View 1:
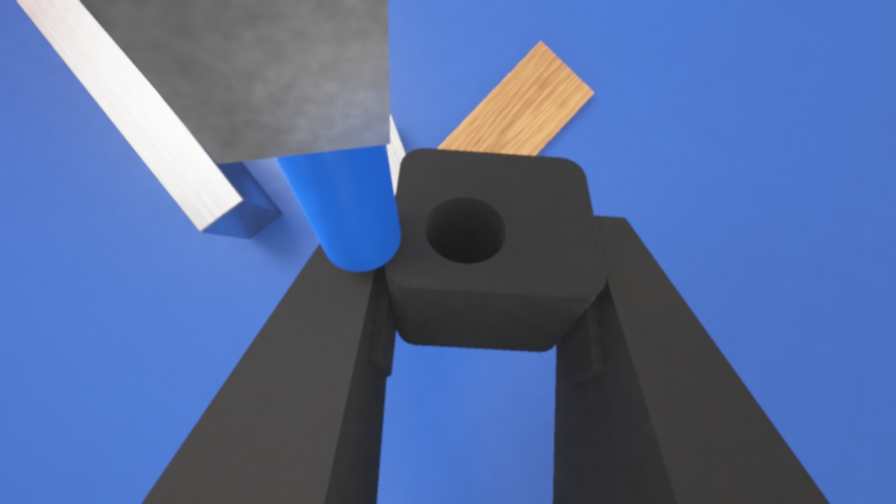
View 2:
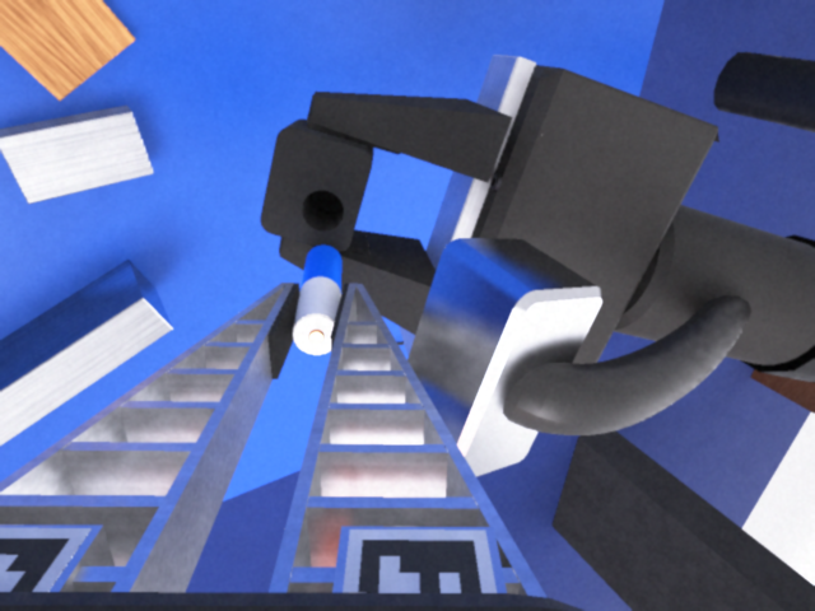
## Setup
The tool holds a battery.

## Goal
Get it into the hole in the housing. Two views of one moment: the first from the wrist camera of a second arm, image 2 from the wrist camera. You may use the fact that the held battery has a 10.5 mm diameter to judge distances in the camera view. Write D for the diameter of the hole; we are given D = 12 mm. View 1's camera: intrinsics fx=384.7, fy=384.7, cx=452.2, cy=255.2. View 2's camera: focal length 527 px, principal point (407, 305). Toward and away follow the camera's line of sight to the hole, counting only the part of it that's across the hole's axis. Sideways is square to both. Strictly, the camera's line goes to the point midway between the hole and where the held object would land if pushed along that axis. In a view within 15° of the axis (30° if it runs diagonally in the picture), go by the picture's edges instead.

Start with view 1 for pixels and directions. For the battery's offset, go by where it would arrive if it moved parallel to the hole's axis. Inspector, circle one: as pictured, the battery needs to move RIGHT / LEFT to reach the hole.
Right

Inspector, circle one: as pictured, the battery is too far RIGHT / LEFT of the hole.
Left

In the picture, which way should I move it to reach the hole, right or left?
right

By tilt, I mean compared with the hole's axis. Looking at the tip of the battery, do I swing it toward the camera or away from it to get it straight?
Toward

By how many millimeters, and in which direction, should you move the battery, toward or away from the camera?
2.1 mm away from the camera
